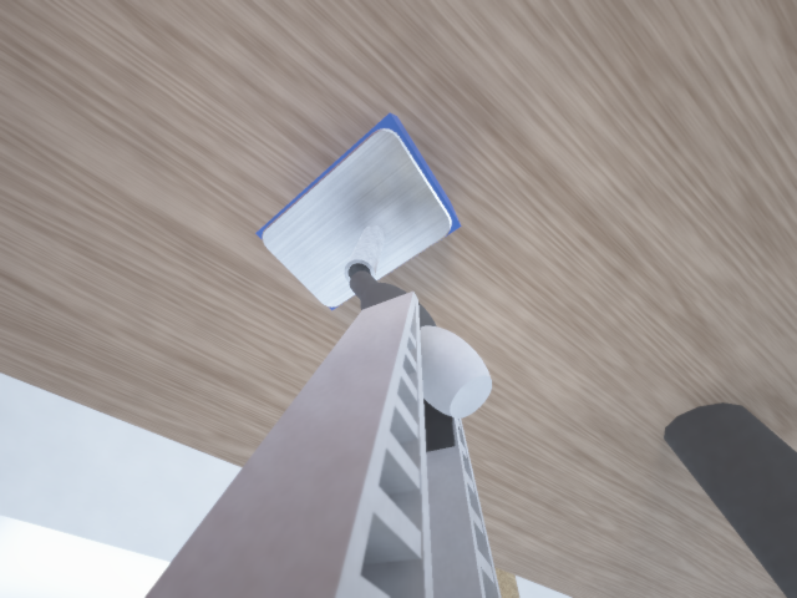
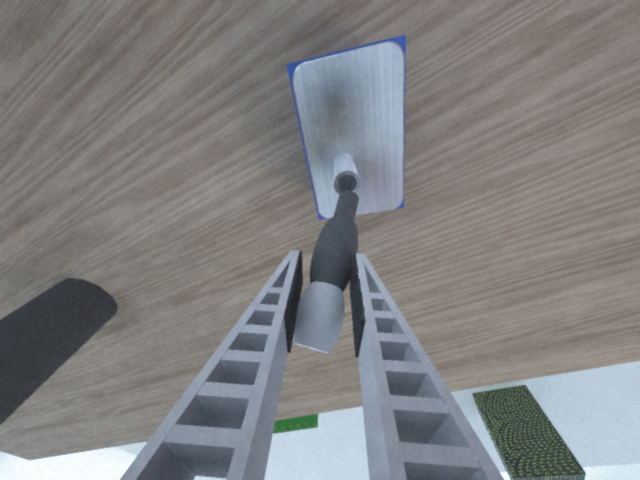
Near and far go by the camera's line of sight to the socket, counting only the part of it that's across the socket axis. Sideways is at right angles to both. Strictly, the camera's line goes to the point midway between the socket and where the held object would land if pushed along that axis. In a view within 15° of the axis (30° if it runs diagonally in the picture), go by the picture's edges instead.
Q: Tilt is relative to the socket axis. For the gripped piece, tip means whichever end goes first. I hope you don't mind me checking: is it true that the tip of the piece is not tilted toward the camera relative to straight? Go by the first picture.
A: Yes
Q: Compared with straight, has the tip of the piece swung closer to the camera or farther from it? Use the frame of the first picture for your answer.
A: farther
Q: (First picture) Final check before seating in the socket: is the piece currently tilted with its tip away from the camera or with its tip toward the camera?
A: It is tilted with its tip 14.6° away from the camera.
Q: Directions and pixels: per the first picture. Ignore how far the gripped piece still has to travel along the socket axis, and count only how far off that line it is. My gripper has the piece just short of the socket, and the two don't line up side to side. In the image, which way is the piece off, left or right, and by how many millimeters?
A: Right, 1 mm
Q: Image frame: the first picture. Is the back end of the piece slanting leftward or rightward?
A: It slants rightward.
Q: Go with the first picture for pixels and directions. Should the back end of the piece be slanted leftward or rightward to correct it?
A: It should be slanted leftward.
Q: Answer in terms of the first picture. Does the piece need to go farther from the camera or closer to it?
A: Farther from the camera, by 2 mm.
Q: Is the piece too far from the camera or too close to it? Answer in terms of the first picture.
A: Too close to the camera, by 2 mm.
